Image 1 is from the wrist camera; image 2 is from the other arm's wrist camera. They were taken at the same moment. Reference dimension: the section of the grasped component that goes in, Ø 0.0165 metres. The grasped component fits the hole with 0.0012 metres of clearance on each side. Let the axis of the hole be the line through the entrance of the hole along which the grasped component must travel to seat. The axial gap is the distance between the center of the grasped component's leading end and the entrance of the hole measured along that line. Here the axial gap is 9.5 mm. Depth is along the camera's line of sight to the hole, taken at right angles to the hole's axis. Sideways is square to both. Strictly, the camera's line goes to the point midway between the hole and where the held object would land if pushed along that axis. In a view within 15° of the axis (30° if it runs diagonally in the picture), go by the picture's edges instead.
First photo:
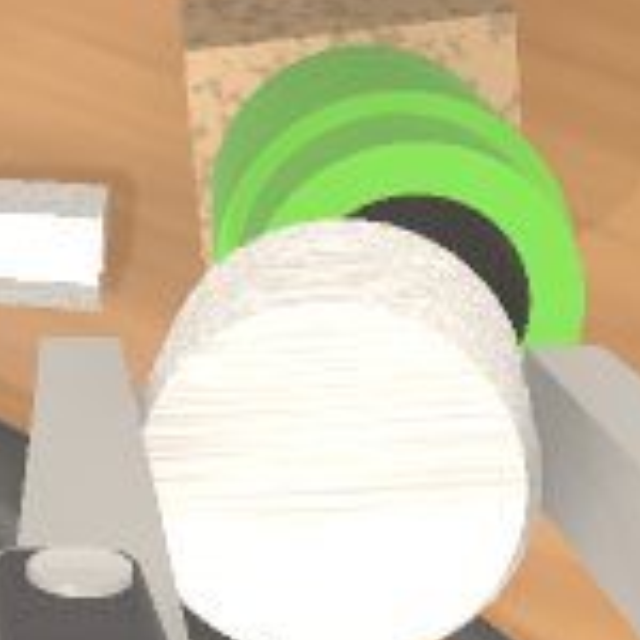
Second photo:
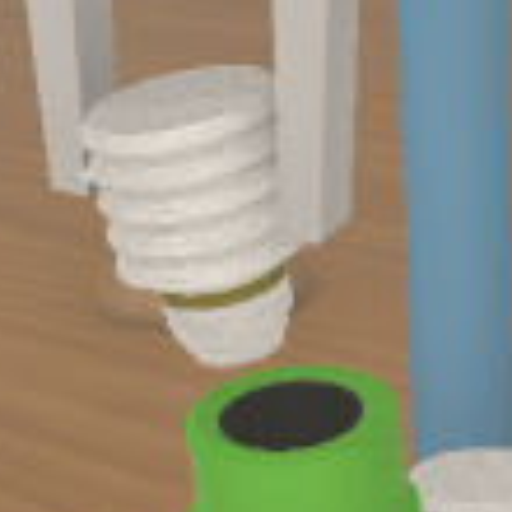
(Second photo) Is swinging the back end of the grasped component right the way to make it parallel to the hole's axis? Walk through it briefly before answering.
Leading end at [239, 347]
30 mm back along its center line: [186, 131]
If it were straight, that would be at [210, 131]
The difference has a component of 23.7 px left
At about 8.05 px/mm, that's 23.7 / 8.05 = 2.9 mm
Its back end leans asin(2.9 / 30) = 6° that way, so its leading end points right
Final answer: Yes
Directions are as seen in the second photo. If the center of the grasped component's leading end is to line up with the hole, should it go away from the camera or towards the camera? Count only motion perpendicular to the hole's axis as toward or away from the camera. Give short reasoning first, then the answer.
The second photo: leading end at [239, 347], hole at [290, 414]
The first photo: leading end at [345, 343], hole at [410, 308]
Let g be the gap along the axis, d the offset away from the second photo's camera, and s the offset to the right in the second photo
s ≈ -5.6 mm
In the second photo it looks 9.6 mm out along the axis: 0.88 g + 0.47 d = 9.6
In the first photo it looks 0.5 mm out along the axis: 0.28 g - 0.96 d - 0.05 s = 0.5
Solving: g = 9.5 mm, d = 2.6 mm
Final answer: Towards
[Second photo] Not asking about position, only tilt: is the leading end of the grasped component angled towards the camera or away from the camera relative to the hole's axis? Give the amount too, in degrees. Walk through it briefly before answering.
Leading end at [239, 347]
30 mm back along its center line: [186, 131]
If it were straight, that would be at [210, 131]
The difference has a component of 5.0 px away from the camera
At about 2.87 px/mm, that's 5.0 / 2.87 = 1.7 mm
Its back end leans asin(1.7 / 30) = 3° that way, so its leading end points towards the camera
Final answer: Towards, 3 deg
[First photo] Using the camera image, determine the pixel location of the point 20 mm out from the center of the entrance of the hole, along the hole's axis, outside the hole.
[442, 377]
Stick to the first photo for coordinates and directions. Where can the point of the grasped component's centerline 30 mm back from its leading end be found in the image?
[329, 466]
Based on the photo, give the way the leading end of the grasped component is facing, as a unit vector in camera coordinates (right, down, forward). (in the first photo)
[0.24, -0.30, 0.93]
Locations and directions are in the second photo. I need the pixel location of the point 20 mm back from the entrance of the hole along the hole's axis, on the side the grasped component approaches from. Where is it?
[273, 277]
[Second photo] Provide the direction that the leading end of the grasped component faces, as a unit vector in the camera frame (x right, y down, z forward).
[0.19, 0.87, 0.45]
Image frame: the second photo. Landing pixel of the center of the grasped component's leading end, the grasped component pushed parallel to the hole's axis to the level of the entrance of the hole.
[247, 410]
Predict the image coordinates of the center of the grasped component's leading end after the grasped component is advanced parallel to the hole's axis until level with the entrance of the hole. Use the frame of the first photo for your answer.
[336, 312]
